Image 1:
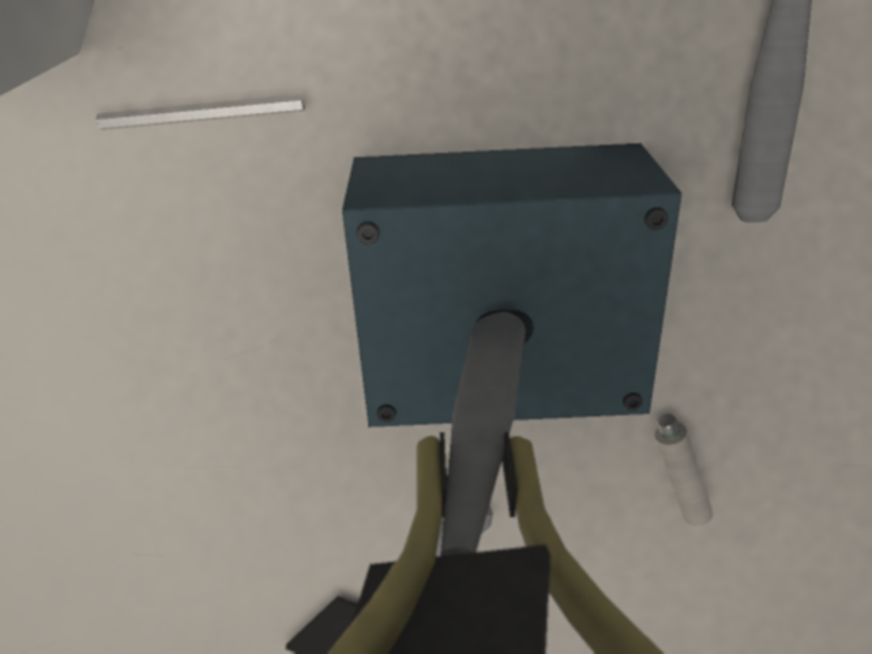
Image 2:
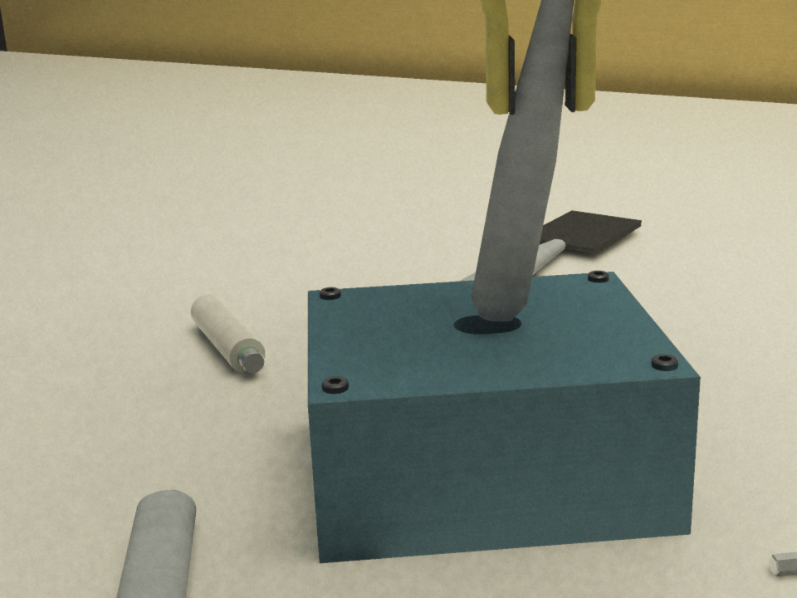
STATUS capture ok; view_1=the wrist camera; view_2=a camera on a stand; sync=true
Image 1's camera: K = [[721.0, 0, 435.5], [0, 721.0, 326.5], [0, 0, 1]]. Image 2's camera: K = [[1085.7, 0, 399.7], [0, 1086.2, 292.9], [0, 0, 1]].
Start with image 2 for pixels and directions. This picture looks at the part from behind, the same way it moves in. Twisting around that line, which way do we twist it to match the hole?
Clockwise.
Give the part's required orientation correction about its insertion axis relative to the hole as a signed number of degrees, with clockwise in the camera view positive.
17°
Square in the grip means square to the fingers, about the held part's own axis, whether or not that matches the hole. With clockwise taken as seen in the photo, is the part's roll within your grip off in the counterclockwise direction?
Yes
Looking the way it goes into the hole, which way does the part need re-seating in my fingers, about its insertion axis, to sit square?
Clockwise
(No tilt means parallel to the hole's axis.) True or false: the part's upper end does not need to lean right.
true
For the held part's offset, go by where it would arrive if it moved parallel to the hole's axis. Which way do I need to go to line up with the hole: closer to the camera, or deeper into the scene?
Deeper into the scene.
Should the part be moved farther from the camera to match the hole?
Yes
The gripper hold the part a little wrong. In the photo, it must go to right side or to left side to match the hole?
Left side
